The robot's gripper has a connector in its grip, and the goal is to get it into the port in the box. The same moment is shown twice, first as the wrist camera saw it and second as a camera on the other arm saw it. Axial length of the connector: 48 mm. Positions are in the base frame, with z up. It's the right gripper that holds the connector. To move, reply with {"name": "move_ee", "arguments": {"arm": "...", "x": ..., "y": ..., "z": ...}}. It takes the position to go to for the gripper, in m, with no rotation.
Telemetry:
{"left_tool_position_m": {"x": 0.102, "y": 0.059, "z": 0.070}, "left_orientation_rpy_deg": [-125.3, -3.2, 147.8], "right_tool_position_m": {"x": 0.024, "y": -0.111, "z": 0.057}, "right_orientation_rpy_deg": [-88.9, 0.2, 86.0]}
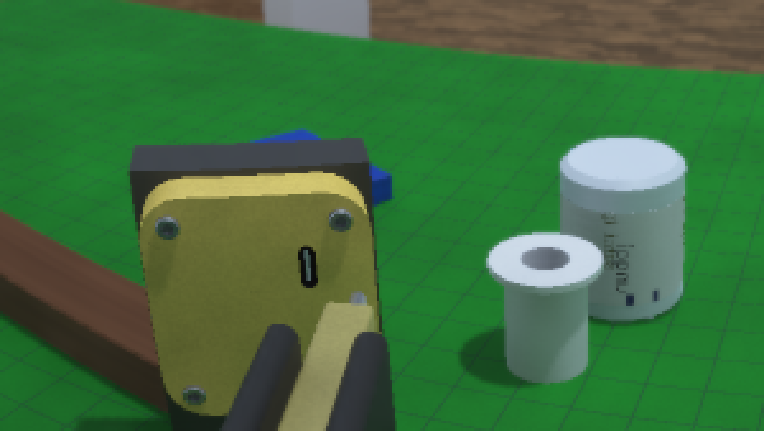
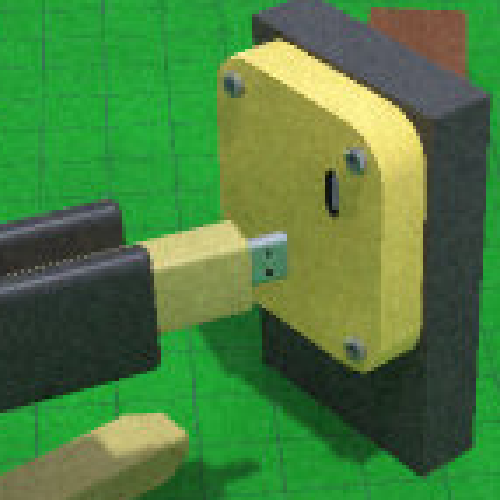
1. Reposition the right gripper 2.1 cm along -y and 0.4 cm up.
{"name": "move_ee", "arguments": {"arm": "right", "x": 0.024, "y": -0.132, "z": 0.061}}
